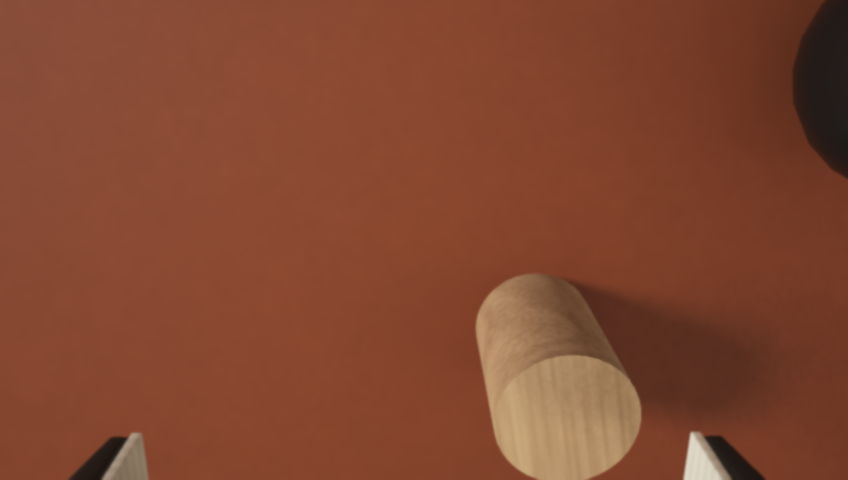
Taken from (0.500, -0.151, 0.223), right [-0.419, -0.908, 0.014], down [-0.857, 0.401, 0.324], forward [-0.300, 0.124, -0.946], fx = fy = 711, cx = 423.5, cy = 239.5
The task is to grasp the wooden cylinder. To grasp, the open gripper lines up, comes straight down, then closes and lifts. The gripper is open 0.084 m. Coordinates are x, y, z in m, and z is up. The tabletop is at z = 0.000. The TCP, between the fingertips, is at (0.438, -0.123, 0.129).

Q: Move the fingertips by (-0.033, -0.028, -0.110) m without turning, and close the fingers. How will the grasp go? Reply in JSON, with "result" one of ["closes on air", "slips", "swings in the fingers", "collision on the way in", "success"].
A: {"result": "slips"}
